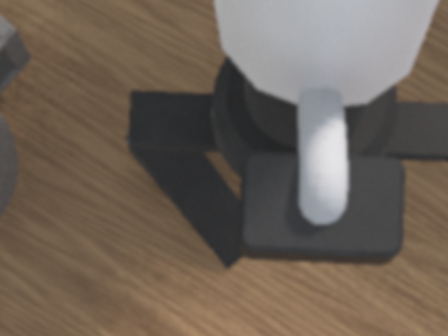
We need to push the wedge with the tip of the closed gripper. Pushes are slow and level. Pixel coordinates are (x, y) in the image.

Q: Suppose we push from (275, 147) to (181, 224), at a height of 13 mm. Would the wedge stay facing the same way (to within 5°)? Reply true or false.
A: false
